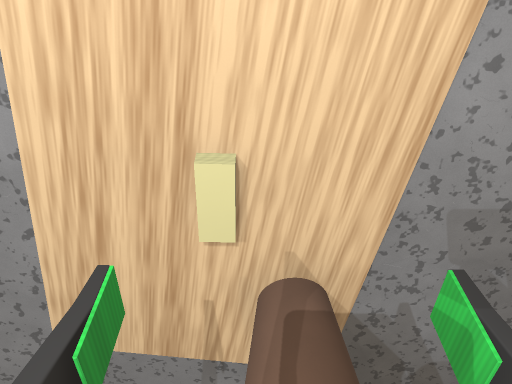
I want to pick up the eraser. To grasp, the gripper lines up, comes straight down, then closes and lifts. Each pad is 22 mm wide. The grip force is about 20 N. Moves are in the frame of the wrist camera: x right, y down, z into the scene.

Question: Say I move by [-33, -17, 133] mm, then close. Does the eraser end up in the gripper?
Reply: Yes.

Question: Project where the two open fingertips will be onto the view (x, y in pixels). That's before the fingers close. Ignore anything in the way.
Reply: [137, 214] and [297, 216]
